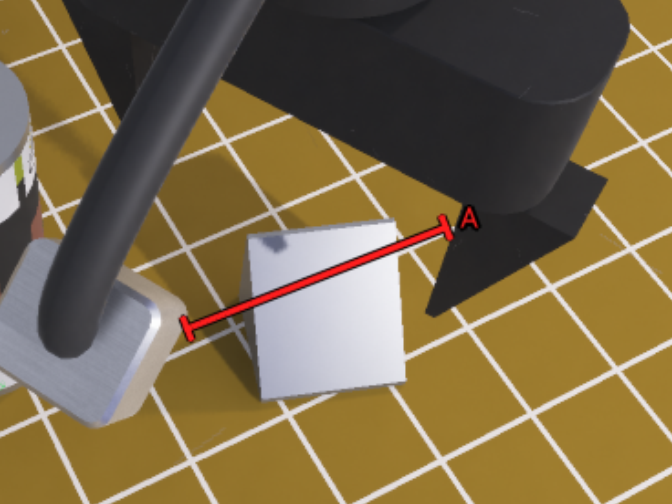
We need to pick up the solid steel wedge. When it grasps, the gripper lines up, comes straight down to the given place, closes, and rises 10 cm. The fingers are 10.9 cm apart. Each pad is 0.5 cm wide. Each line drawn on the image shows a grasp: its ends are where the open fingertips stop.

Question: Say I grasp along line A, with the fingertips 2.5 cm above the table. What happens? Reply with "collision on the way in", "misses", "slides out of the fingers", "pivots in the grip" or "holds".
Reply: holds
